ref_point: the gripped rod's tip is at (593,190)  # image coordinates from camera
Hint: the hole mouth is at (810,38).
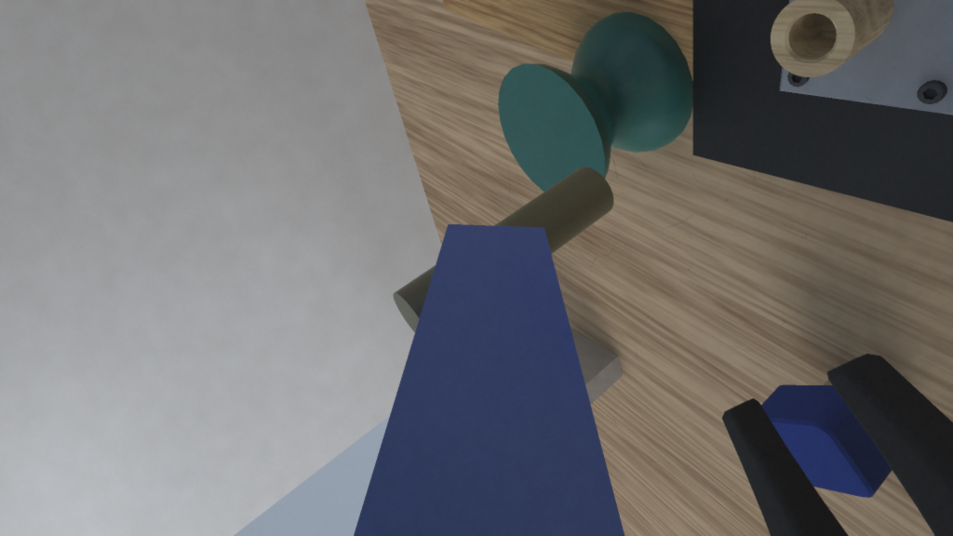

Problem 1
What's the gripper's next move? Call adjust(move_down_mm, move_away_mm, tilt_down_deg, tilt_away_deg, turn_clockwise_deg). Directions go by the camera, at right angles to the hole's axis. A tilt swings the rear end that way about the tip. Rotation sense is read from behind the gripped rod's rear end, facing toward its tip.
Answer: adjust(0.1, 0.0, 0, 0, 0)
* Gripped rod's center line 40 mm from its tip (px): (418,313)
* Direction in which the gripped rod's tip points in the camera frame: [0.77, -0.54, 0.34]
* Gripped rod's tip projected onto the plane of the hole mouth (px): (810,37)
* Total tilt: 0 degrees
